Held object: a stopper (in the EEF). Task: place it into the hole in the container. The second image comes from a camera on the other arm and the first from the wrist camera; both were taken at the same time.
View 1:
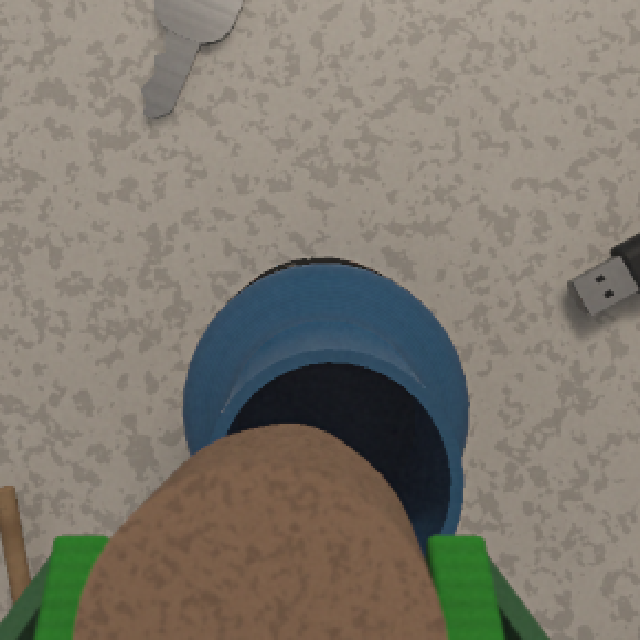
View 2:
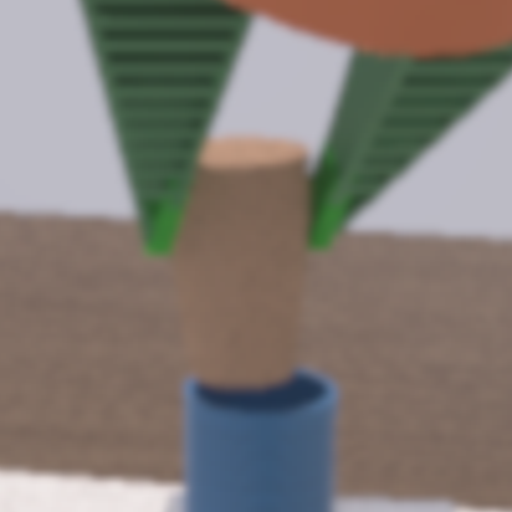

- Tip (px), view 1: (289, 516)
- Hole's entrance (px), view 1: (333, 481)
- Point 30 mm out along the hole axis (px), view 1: (341, 551)
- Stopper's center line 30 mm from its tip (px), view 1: (271, 599)
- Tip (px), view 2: (241, 369)
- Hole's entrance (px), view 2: (260, 388)
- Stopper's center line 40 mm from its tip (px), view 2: (237, 171)
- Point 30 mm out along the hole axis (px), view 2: (263, 242)
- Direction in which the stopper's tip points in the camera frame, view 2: [0.02, 0.99, 0.11]
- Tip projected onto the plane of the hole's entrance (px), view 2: (241, 395)
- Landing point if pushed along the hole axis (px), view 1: (290, 505)
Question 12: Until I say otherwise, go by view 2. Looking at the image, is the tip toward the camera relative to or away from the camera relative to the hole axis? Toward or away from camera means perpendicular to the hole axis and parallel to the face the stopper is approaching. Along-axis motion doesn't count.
Toward
